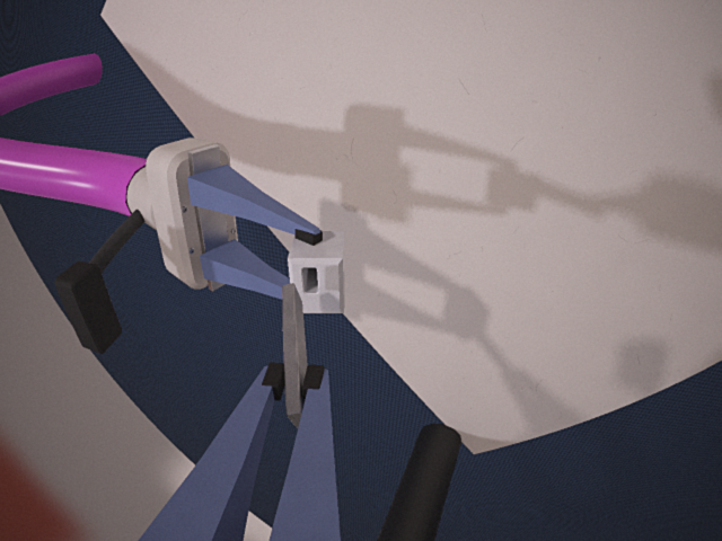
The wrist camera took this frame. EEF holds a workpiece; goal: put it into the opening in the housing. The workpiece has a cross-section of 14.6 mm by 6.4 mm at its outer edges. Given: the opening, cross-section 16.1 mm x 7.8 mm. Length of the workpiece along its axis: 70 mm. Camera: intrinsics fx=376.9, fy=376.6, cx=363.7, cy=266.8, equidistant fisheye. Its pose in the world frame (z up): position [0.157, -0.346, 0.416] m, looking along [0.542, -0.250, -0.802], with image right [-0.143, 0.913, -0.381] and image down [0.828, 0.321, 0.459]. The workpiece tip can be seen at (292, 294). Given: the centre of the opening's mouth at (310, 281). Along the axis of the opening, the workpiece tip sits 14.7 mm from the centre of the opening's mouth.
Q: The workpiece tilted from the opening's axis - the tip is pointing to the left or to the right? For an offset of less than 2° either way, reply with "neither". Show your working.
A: Tip at (292, 294)
50 mm back along its center line: (296, 378)
If it were straight, that would be at (277, 365)
The difference has a component of 21.3 px to the right
At about 2.5 px/mm, that's 21.3 / 2.5 = 8.5 mm
Its rear end leans asin(8.5 / 50) = 10° that way, so its tip points to the left
Final answer: left
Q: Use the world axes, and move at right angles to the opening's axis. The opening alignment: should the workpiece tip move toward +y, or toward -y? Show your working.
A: Move to the right ≈ 7.8 mm, along [0.11, 0.91, -0.40]
Move further from the camera ≈ -0.2 mm, along [0.99, -0.07, 0.09]
y: 7.8 × 0.91 + -0.2 × -0.07 = 7.1 mm
Final answer: +y
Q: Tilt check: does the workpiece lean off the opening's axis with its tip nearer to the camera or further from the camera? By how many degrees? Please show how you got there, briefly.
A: If it were straight, the workpiece would be seen about 35° from end-on
It's seen about 43° from end-on
Its rear end leans 43 - 35 = 8° further from the camera, so its tip points nearer to the camera
Final answer: 8° nearer
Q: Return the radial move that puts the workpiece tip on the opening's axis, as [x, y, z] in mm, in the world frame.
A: [0.7, 7.1, -3.2]
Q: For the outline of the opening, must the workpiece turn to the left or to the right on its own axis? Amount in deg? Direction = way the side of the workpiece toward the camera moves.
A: 12° right
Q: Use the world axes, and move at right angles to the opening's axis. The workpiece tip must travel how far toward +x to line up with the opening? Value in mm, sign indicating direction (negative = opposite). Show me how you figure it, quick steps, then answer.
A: Move to the right ≈ 7.8 mm, along [0.11, 0.91, -0.40]
Move further from the camera ≈ -0.2 mm, along [0.99, -0.07, 0.09]
x: 7.8 × 0.11 + -0.2 × 0.99 = 0.7 mm
Final answer: +0.7
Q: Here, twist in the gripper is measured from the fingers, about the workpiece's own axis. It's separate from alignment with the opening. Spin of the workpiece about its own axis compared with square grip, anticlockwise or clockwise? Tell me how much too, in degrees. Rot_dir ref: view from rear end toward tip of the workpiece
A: 11° anticlockwise
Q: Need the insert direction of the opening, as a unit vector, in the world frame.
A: [0.06, -0.41, -0.91]
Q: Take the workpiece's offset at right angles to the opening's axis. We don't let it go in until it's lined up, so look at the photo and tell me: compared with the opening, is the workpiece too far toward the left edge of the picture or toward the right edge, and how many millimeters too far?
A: Toward the left edge, 7.8 mm
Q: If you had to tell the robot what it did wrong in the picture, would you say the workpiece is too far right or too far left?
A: I'd say it's too far left.
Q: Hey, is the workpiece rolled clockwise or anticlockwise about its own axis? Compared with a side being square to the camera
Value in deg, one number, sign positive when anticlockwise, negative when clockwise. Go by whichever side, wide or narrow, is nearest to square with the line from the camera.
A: +17
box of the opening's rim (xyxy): [302, 268, 318, 293]
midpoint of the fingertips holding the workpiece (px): (297, 370)
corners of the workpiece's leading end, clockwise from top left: (281, 285), (294, 282), (302, 302), (291, 305)
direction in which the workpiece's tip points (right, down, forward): [-0.17, -0.63, 0.75]
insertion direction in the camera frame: [-0.03, -0.50, 0.86]
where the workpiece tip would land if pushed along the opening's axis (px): (296, 278)
